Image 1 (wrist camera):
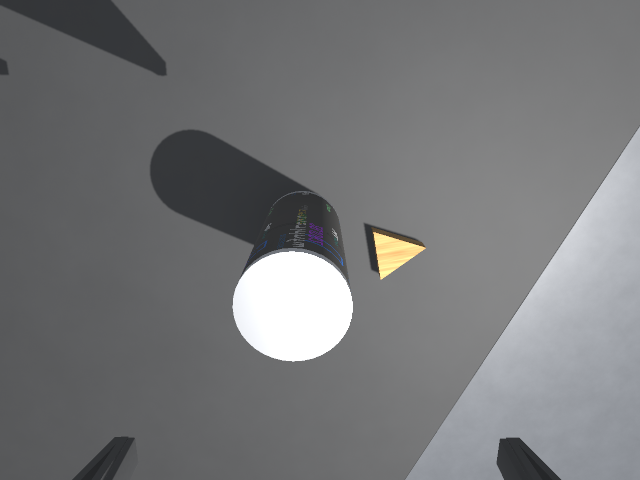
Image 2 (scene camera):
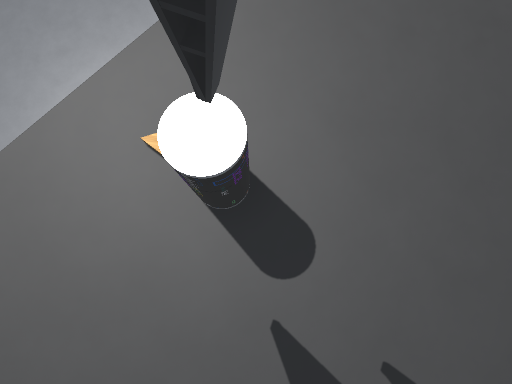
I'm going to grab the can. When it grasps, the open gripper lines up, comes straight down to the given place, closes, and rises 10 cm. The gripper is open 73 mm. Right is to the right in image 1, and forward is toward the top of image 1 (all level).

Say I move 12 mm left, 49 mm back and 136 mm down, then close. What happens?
It slips out as the fingers close.

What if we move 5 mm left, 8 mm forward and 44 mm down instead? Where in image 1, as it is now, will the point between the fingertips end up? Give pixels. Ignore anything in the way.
(300, 318)

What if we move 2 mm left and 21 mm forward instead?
(307, 357)

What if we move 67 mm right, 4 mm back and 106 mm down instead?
(477, 277)
